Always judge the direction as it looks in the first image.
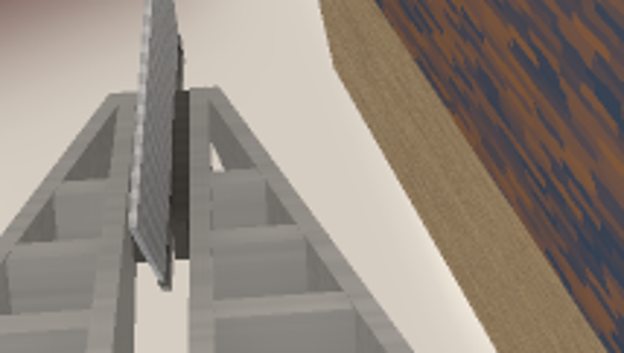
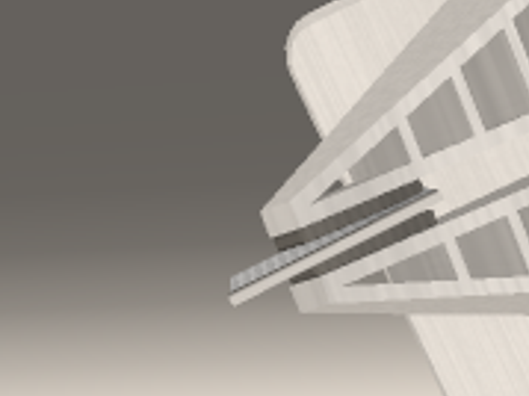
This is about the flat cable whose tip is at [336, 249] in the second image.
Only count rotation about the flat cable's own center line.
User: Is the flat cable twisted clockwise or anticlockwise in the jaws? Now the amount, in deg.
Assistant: Clockwise, 6.1°
